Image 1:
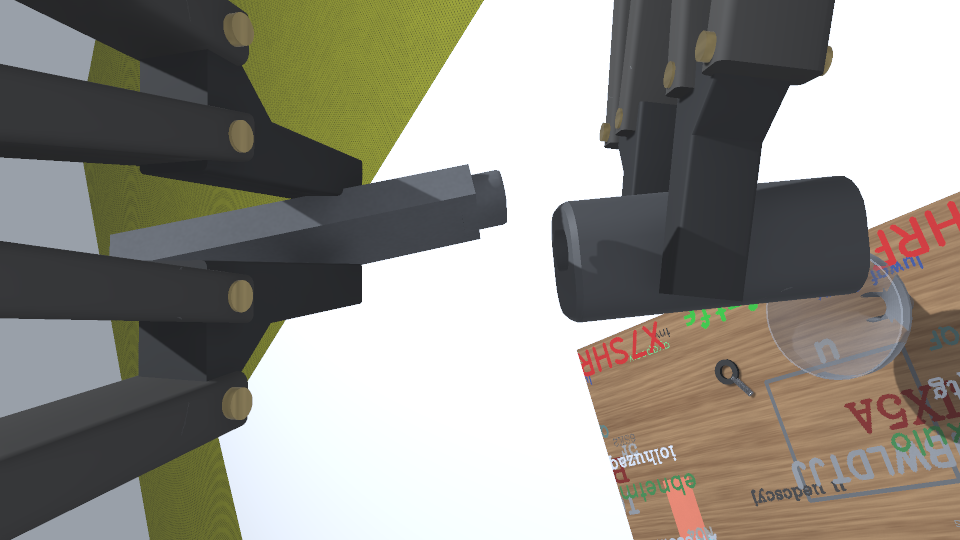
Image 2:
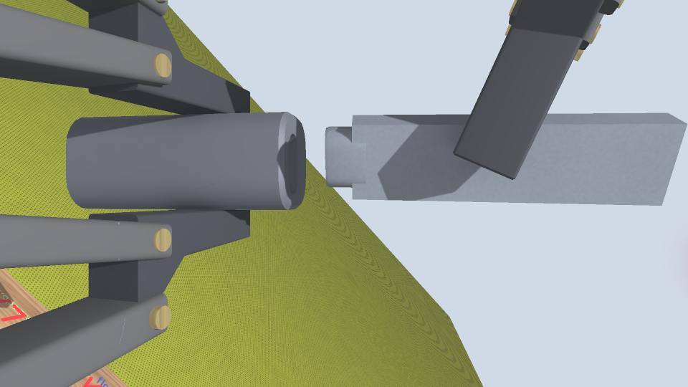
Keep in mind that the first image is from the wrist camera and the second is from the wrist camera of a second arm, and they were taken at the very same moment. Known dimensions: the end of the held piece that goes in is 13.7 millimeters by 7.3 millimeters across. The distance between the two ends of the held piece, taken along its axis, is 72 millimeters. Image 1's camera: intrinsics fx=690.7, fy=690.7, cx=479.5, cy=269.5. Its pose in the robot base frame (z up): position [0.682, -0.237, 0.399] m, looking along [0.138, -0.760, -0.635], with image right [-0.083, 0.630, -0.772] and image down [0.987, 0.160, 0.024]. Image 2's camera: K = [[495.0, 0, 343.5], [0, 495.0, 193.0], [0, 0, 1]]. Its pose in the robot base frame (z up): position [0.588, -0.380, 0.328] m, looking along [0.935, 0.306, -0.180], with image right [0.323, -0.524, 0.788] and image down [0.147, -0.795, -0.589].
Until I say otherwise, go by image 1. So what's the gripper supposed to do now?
Swing the held piece's tail end 6 deg up in the image, pivoting on its tip. Roll it 27 deg clockwise, as seen from its tail end. Move the held piece 11.4 mm down in the image. Then slide it straight in.

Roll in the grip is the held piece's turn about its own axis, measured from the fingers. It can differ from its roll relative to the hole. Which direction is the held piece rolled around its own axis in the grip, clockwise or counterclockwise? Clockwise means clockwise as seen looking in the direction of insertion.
Counterclockwise
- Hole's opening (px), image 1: (560, 250)
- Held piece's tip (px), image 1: (502, 197)
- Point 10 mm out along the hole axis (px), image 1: (510, 255)
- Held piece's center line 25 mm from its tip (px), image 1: (376, 223)
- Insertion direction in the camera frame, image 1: [0.99, -0.10, 0.06]
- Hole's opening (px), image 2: (293, 164)
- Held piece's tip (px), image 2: (326, 157)
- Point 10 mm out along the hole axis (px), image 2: (333, 164)
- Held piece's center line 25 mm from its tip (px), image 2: (442, 158)
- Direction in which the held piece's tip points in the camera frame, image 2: [-1.00, -0.01, 0.05]
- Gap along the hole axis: 10.5 mm
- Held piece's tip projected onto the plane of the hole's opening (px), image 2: (280, 157)
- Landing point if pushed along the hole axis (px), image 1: (555, 192)

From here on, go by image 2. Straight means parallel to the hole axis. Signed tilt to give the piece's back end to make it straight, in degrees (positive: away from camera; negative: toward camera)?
-6°

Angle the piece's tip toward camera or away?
away
